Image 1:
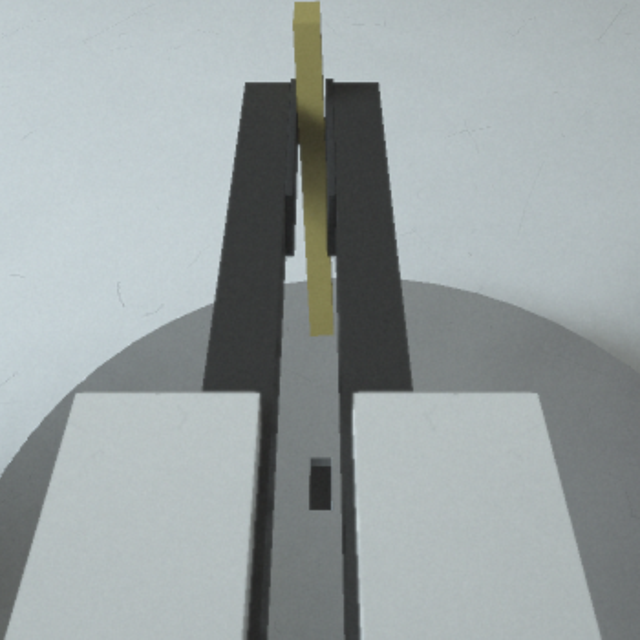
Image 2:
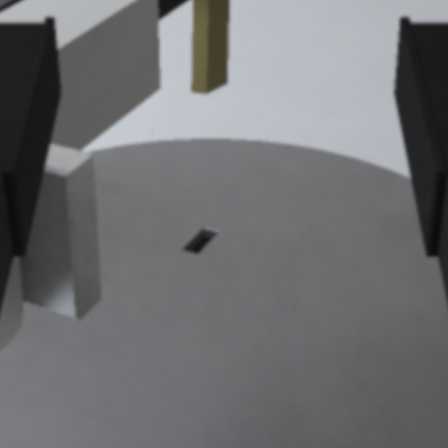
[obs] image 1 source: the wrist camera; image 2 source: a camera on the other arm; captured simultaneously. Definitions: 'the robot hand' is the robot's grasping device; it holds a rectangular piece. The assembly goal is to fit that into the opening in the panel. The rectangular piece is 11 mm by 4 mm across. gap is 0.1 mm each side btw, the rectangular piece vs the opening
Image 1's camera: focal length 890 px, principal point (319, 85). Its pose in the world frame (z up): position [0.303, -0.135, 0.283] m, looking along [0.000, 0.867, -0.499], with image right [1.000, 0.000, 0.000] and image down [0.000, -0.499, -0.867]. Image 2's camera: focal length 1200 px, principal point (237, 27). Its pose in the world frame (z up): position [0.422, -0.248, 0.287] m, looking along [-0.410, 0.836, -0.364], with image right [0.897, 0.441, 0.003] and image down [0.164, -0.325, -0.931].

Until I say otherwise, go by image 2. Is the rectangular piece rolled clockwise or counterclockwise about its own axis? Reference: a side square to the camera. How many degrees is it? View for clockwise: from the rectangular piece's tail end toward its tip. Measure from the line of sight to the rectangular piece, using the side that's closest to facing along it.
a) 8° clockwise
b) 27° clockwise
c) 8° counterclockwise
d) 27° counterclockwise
b
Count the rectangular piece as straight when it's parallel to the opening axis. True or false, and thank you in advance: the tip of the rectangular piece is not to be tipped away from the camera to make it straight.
False
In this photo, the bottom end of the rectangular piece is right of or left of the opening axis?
Right
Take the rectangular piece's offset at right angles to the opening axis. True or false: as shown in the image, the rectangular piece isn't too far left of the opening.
True
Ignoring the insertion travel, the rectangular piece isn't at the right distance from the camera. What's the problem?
It's too far from the camera.
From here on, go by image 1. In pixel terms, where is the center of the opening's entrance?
(321, 483)
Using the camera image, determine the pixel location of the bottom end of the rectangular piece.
(321, 315)
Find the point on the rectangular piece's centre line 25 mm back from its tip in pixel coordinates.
(315, 189)
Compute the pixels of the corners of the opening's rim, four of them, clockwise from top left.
(310, 457), (331, 457), (332, 509), (309, 509)
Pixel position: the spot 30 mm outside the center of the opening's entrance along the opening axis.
(321, 372)
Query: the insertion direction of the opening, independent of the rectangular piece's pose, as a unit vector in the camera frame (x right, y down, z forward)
[0.00, 0.87, 0.50]
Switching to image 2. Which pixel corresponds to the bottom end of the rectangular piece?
(209, 87)
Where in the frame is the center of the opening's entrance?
(200, 240)
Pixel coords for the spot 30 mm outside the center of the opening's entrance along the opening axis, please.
(199, 129)
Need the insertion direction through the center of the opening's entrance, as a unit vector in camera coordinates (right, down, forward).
[0.00, 0.93, 0.36]
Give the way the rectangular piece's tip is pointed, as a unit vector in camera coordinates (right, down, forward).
[-0.03, 0.97, 0.23]
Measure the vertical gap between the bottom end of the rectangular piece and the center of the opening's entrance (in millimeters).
38.8
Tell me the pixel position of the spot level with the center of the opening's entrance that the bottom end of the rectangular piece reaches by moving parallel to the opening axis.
(210, 231)
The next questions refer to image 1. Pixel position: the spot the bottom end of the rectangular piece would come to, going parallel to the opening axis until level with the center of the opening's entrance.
(321, 461)
